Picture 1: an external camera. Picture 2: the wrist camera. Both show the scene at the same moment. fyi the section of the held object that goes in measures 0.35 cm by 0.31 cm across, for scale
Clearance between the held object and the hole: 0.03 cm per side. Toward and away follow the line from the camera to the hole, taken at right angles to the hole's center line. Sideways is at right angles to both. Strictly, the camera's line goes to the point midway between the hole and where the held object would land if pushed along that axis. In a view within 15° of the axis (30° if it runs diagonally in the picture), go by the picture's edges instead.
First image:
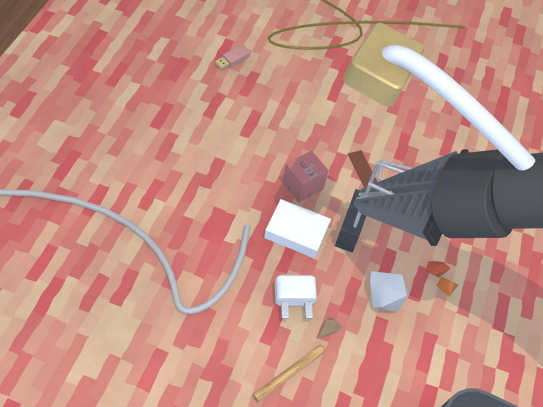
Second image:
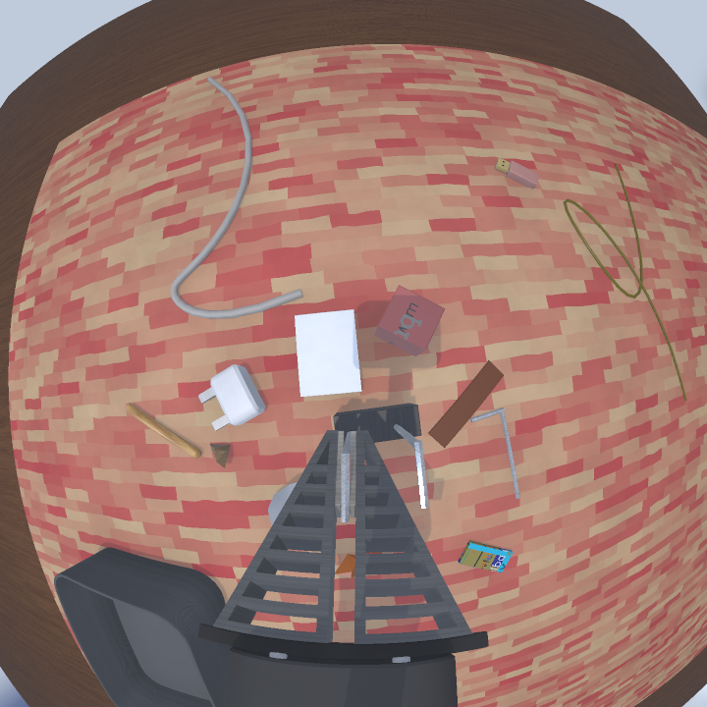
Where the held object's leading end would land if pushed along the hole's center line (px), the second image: [349, 433]
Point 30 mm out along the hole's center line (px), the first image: [361, 209]

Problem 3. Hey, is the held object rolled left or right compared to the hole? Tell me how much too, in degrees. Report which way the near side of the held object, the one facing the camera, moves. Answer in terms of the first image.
Unclear from this view: somewhere between 37 degrees left and 3 degrees right. A closer look or another angle would help.
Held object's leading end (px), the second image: [349, 434]
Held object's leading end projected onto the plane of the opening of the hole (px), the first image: [354, 226]
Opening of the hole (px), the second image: [351, 433]

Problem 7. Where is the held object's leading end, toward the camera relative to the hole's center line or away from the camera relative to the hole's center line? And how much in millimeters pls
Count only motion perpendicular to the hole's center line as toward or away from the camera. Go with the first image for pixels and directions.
Toward, 0.9 mm
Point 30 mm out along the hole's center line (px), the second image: [350, 440]
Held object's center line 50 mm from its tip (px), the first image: [365, 198]
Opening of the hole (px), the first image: [354, 225]
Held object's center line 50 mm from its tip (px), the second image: [347, 447]

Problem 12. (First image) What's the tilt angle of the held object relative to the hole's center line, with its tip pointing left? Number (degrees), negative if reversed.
0
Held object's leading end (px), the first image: [354, 226]

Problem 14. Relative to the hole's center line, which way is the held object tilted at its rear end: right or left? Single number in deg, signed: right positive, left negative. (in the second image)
0
